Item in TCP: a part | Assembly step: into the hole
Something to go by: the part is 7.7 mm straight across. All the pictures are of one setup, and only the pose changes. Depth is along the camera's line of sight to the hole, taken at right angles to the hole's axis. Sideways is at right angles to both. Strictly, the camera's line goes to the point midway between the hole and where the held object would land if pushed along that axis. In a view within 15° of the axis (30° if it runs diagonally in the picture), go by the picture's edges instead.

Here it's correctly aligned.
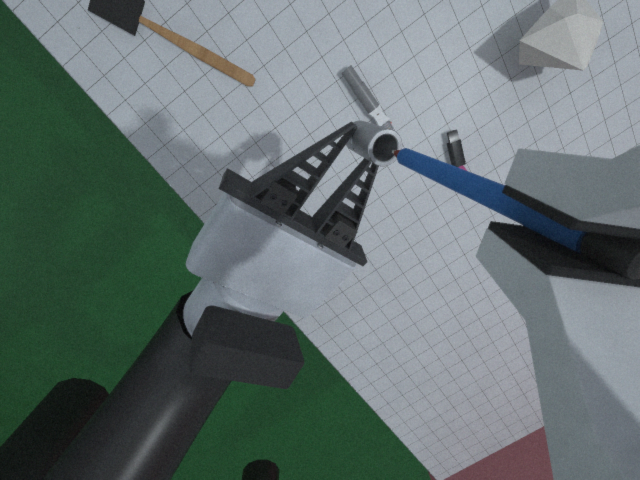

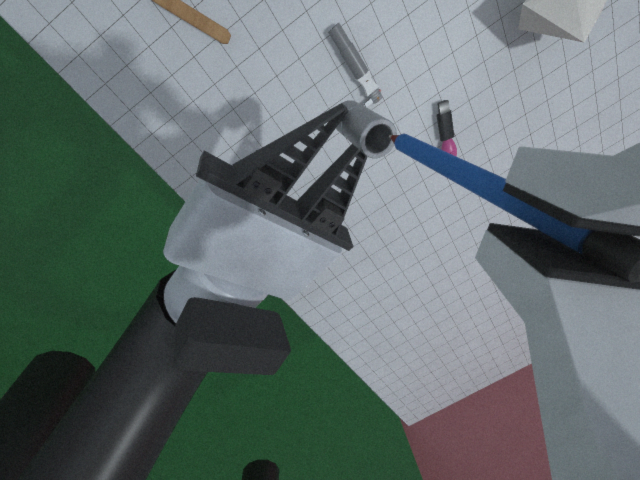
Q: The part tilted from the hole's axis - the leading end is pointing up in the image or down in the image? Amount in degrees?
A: Down, 3 deg
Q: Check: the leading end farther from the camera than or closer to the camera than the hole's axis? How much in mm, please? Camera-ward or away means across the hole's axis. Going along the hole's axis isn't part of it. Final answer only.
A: Farther, 3.8 mm
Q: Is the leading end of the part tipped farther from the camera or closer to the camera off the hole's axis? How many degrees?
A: Farther, 3 deg
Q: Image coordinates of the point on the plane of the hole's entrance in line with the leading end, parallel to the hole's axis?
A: [389, 135]
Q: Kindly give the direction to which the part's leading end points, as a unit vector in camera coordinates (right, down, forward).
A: [-0.25, -0.50, 0.83]
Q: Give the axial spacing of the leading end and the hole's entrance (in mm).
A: 0.2 mm

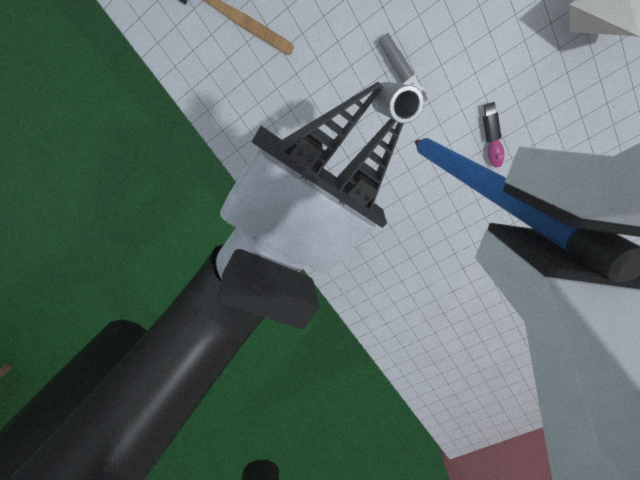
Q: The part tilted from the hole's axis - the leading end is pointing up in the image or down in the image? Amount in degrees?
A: 0 deg
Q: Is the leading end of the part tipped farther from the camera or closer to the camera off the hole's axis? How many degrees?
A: 0 deg
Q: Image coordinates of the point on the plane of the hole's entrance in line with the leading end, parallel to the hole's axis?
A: [398, 131]
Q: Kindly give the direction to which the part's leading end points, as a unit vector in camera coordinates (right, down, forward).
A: [-0.10, -0.49, 0.87]
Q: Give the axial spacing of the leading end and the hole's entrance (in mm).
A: 26.0 mm

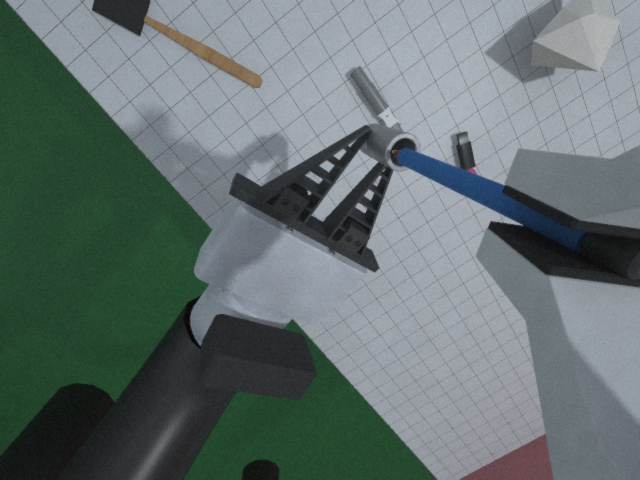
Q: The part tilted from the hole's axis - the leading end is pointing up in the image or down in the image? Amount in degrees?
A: 0 deg
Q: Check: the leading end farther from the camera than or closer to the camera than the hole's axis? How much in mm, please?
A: Closer, 6.1 mm
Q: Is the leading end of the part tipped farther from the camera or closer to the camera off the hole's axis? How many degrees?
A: 0 deg
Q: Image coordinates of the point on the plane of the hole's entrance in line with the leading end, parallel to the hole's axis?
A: [392, 151]
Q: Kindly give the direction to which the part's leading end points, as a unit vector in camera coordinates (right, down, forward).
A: [-0.22, -0.44, 0.87]
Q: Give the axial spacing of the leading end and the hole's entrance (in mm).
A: 0.2 mm

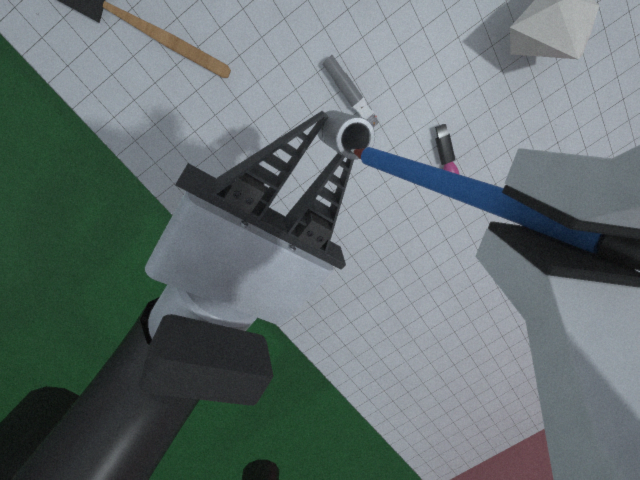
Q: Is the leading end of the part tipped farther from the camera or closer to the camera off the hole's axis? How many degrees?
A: Closer, 14 deg
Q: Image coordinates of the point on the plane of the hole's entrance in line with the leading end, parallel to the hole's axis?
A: [351, 150]
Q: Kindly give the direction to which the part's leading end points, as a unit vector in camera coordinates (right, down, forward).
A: [-0.47, -0.42, 0.78]
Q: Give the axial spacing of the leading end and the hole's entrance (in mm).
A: 0.3 mm
